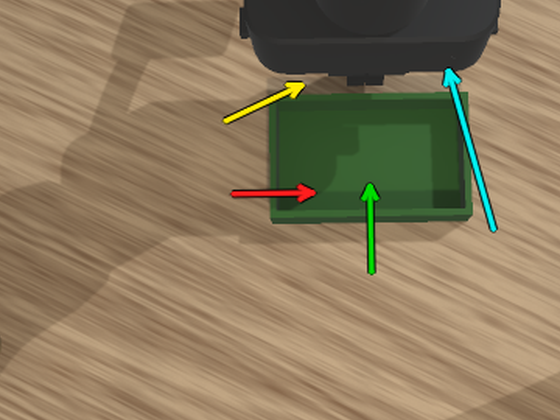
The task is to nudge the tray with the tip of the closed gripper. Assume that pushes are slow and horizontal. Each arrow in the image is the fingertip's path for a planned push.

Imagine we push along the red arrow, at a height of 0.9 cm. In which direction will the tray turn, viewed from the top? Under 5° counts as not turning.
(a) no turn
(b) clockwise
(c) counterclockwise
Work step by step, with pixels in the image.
The push goes from (233, 193) to (312, 192).
In the image, it goes mostly right.
The center of mass is at (369, 160).
The push's line passes below the center of mass.
Pushing right, below the center of mass, turns it counterclockwise.
Answer: c
